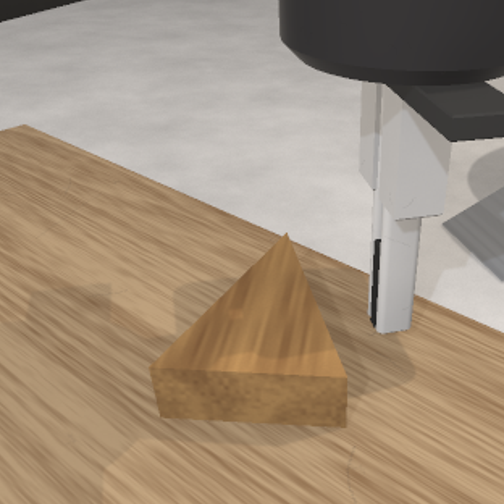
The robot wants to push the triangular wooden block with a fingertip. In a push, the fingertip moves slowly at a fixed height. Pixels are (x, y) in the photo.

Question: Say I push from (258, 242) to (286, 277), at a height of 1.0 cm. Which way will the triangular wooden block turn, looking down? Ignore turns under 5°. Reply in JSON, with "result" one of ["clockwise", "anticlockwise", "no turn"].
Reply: {"result": "clockwise"}
